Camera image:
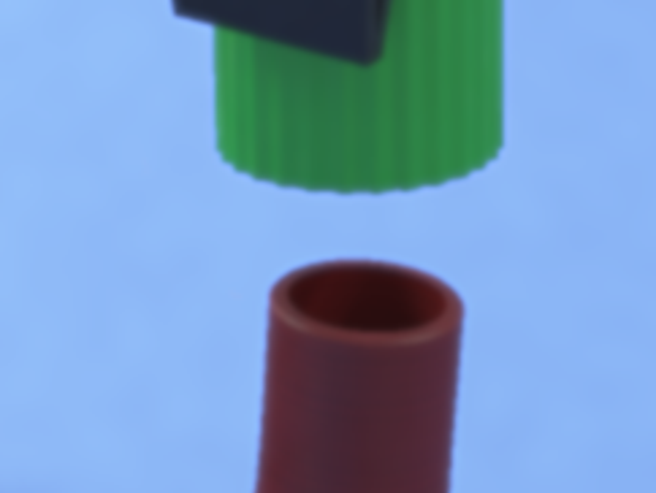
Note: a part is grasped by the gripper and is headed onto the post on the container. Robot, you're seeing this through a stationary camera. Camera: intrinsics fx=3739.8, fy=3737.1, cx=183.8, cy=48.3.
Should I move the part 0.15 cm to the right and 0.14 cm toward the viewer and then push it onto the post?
Not yet. Swing the part's back end 5° to the right and 2° toward the viewer, pivoting on its leading end. Then make that move, and guide it straight on.
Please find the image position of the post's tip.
(366, 298)
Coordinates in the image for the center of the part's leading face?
(359, 142)
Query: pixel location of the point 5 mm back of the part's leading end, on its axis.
(358, 83)
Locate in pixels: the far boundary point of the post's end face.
(369, 257)
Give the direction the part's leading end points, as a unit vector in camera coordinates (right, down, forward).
[0.03, 0.95, 0.32]
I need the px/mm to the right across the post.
12.4
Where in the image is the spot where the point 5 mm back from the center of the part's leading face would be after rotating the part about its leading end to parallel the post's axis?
(363, 84)
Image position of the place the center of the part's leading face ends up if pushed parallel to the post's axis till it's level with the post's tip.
(348, 289)
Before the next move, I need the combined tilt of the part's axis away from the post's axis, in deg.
5°
